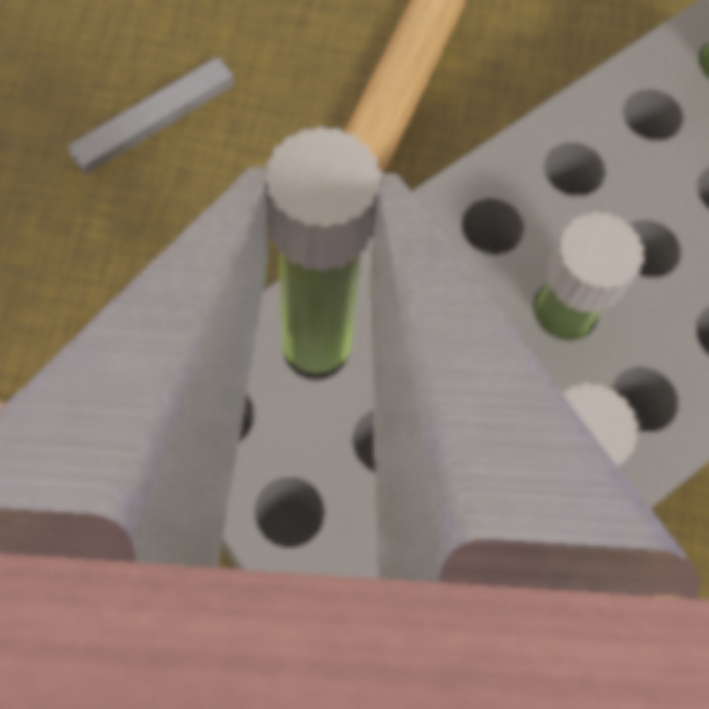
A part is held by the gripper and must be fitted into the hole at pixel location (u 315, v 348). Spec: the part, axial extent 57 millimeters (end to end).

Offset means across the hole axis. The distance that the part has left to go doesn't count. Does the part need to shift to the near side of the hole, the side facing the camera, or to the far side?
far

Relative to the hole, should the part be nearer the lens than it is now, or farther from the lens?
Farther

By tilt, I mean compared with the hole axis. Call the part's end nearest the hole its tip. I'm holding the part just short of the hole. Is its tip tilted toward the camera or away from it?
Toward the camera.
